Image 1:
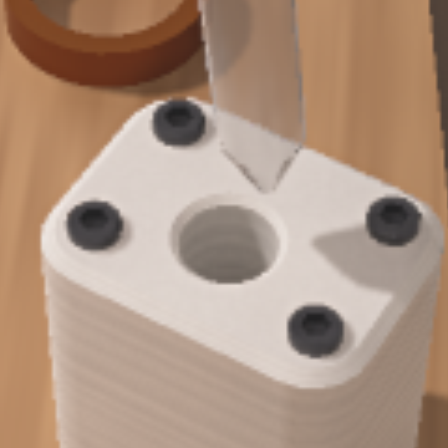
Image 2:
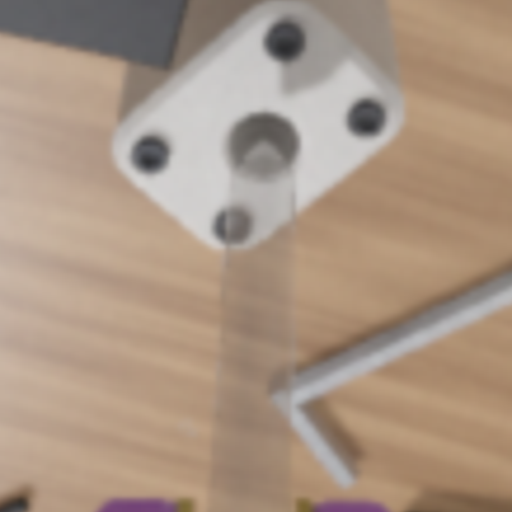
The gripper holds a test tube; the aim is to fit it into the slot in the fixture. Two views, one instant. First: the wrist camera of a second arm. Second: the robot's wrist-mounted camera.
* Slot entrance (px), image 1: [229, 238]
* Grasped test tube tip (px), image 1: [266, 185]
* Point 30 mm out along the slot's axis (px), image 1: [233, 20]
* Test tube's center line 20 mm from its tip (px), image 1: [251, 38]
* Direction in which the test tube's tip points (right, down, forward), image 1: [0.03, 0.60, 0.80]
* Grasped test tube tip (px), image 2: [263, 148]
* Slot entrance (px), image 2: [264, 146]
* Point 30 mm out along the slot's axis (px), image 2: [264, 274]
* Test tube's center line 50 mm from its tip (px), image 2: [252, 423]
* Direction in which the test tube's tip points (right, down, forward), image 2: [0.02, -0.72, 0.69]
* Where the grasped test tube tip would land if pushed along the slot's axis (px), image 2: [263, 122]
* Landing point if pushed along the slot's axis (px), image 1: [265, 230]
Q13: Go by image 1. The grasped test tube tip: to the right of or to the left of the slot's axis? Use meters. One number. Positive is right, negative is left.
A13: 0.003
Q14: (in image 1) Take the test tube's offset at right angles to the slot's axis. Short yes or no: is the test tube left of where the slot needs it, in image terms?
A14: No
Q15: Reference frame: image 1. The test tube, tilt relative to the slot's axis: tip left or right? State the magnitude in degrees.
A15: Right, 5°
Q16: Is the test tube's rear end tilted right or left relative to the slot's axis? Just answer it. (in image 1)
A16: Left
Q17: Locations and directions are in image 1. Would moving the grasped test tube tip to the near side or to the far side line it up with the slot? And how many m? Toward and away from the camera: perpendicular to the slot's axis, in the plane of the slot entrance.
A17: Near side, 0.001 m
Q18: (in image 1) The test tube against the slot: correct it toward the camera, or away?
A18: toward the camera
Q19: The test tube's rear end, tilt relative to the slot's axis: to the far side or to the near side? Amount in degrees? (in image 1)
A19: 0°
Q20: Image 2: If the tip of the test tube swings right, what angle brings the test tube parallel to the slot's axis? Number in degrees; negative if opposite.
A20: -1
